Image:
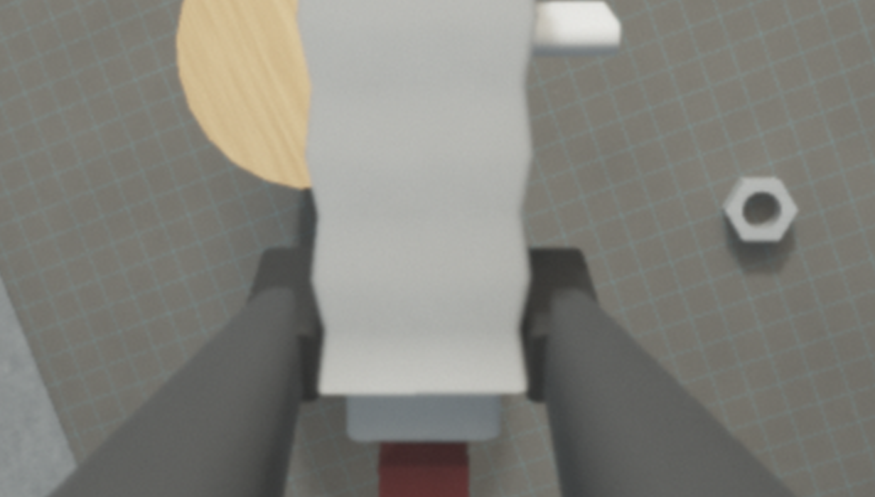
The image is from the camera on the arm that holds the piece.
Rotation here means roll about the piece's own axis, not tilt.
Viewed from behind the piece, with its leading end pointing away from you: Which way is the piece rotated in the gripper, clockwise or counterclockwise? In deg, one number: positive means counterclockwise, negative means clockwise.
0
